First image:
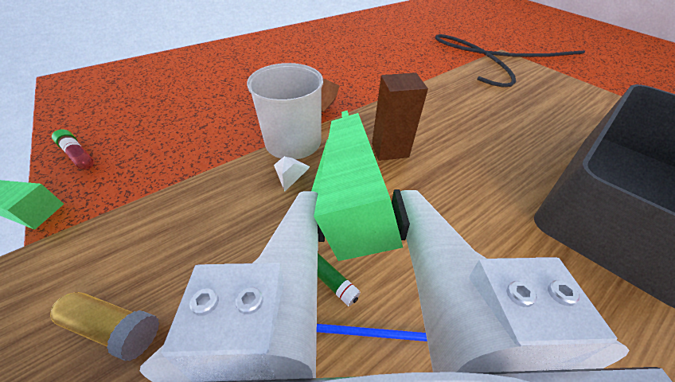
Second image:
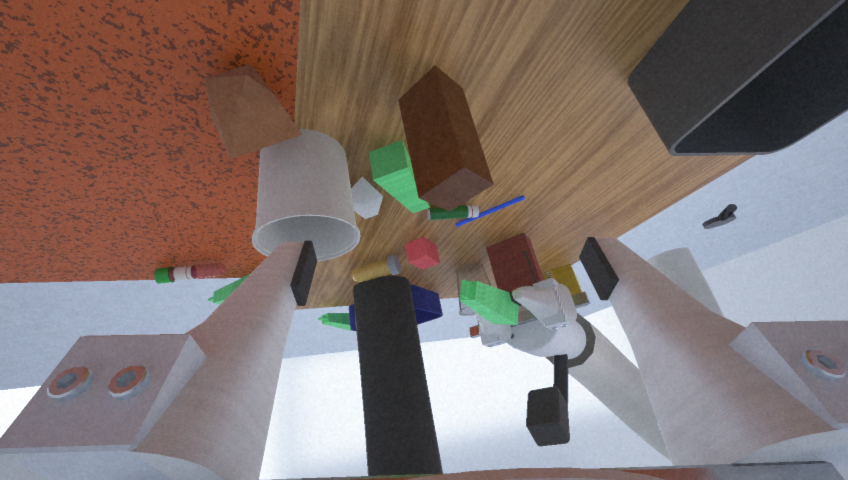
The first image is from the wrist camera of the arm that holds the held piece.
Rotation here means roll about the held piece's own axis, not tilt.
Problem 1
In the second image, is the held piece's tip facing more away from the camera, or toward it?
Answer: Toward
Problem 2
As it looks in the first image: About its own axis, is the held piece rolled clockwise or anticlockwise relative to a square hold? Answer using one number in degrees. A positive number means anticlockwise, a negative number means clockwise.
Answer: +18.2
